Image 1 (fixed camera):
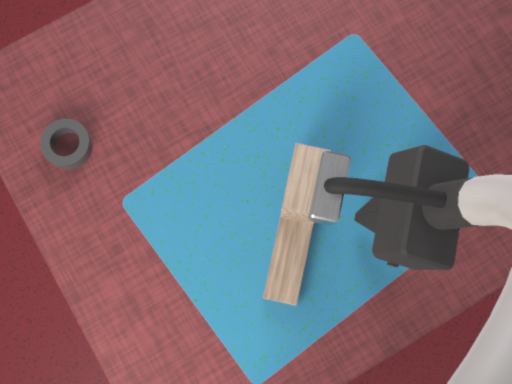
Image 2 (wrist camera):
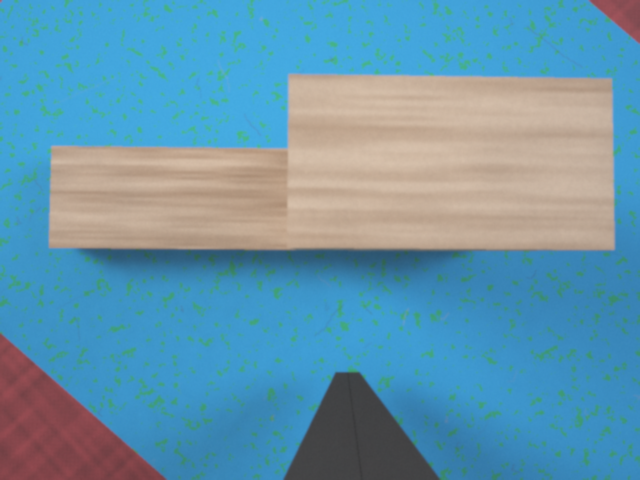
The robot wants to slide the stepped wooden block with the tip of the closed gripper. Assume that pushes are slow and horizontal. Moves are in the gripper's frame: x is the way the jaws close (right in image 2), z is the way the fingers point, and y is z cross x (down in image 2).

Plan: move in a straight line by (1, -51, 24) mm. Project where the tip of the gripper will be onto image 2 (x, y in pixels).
(349, 215)

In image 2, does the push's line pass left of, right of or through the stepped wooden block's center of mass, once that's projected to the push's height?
Through it

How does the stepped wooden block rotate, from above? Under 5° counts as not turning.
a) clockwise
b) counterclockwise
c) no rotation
c

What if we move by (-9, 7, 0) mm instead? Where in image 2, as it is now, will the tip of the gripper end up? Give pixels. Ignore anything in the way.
(319, 395)
